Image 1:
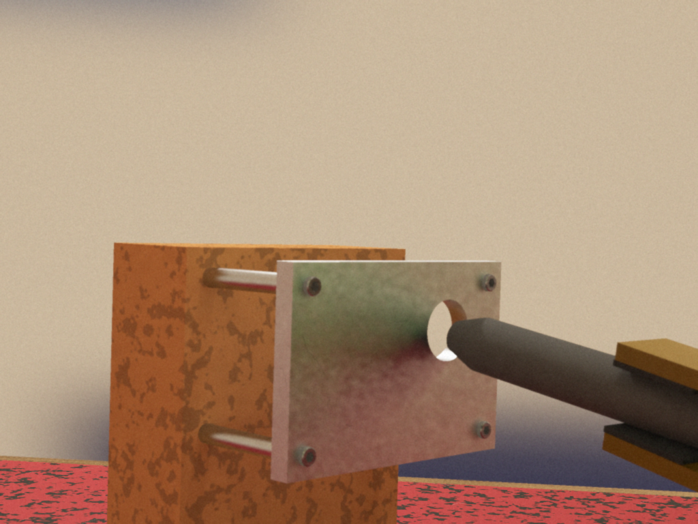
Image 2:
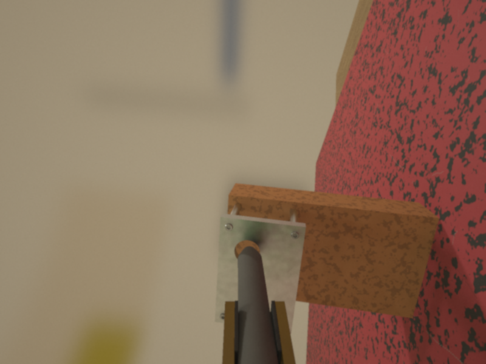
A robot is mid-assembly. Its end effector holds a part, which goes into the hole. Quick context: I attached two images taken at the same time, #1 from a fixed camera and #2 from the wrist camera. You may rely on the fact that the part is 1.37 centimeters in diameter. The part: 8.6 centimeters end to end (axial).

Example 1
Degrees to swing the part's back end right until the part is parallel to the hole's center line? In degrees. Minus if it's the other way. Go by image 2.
-9
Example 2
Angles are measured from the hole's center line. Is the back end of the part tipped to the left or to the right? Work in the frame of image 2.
right
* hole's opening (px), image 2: [247, 252]
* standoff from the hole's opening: 2 mm
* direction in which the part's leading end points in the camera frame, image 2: [-0.02, -0.28, 0.96]
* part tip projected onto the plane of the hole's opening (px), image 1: [451, 335]
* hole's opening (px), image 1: [448, 330]
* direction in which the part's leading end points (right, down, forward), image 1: [-0.69, -0.20, 0.70]
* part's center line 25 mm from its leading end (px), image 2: [251, 276]
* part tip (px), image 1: [457, 336]
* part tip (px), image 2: [249, 252]
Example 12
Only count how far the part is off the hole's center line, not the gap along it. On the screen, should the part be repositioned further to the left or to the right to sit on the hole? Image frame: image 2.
It should be repositioned further to the left.
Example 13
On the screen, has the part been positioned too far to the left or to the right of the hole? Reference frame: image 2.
It has been positioned too far to the right.
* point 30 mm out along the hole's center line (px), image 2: [239, 281]
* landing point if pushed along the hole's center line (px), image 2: [249, 250]
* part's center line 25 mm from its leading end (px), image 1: [535, 361]
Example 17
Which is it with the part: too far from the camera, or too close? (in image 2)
Too close to the camera, 1 mm.
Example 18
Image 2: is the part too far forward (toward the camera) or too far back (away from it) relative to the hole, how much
too far forward, 1 mm
